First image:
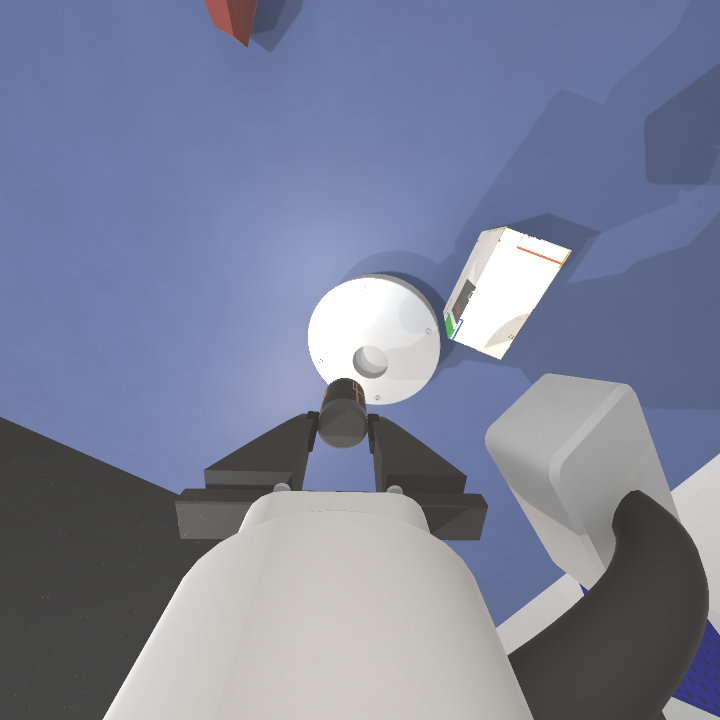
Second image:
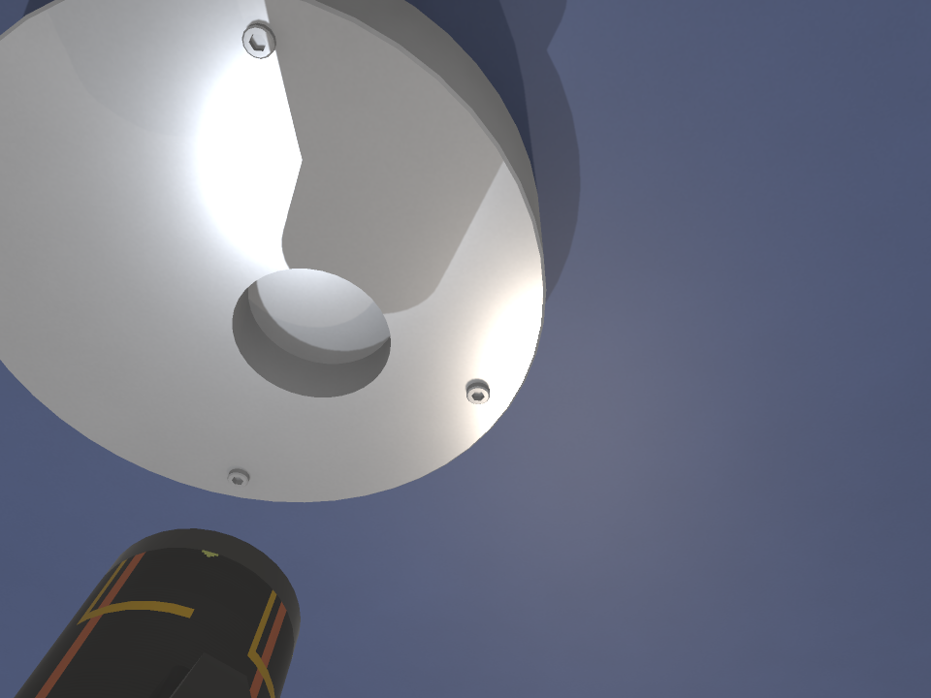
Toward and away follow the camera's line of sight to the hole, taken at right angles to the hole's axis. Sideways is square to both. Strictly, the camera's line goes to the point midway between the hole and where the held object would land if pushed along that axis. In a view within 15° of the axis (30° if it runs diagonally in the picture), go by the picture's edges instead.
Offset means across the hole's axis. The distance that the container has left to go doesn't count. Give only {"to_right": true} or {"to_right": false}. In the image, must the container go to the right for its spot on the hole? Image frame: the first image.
{"to_right": true}
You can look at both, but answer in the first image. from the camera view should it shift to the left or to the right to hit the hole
to the right
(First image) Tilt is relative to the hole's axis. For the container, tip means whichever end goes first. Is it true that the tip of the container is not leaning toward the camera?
Yes
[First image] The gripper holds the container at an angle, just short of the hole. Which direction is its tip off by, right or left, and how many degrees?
Left, 11 degrees
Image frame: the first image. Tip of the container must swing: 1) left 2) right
2
